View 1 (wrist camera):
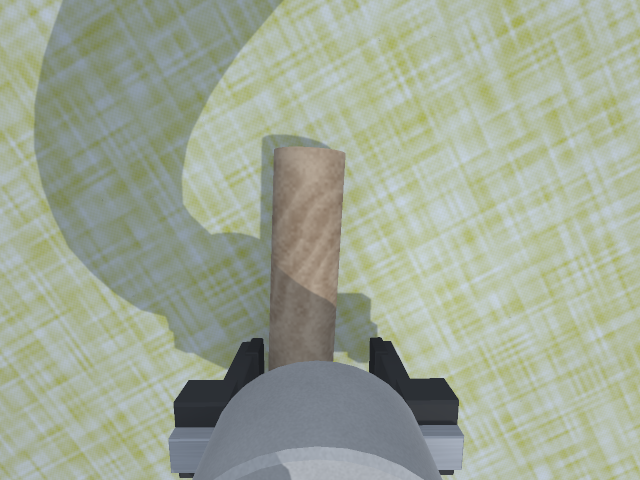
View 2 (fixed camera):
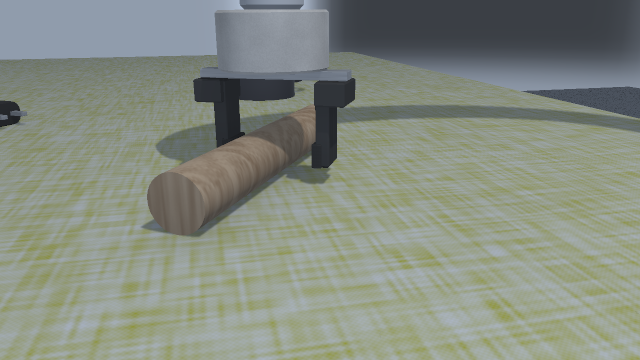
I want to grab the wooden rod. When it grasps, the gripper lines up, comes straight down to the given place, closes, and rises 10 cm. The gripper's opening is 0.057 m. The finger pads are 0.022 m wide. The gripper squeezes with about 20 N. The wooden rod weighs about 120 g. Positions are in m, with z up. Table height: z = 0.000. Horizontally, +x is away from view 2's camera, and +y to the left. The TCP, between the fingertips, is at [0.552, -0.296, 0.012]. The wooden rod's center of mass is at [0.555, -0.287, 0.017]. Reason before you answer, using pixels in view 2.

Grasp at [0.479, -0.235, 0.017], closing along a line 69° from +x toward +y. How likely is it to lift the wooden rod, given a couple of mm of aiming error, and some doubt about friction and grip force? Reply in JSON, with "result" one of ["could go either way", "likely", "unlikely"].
Open fingertips: [116, 182] and [201, 193]
Their height above the table: 0.017 m
Way in: a finger hits the wooden rod at [186, 169].
Answer: {"result": "unlikely"}
